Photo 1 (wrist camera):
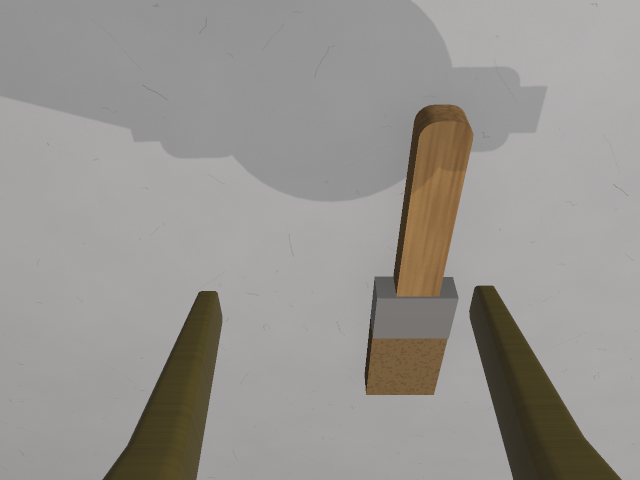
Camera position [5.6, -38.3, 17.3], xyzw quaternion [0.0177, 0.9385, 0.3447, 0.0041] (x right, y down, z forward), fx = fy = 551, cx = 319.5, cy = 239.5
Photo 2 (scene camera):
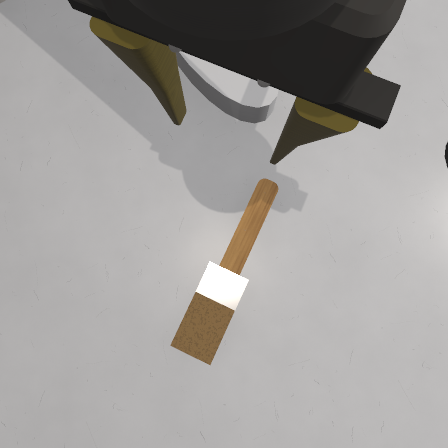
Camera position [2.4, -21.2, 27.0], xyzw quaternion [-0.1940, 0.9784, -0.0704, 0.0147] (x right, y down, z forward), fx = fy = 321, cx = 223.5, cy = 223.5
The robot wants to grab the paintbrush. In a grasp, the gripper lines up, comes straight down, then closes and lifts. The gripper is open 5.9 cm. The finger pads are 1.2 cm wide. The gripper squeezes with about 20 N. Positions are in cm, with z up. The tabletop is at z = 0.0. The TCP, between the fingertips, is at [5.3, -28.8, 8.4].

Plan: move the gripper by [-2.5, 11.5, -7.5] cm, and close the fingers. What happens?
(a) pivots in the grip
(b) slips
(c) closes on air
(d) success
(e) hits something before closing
d

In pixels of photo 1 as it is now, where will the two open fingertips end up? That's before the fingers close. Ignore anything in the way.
[331, 353] and [456, 351]

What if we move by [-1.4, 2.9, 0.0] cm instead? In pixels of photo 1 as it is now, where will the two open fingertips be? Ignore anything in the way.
[288, 378] and [508, 374]
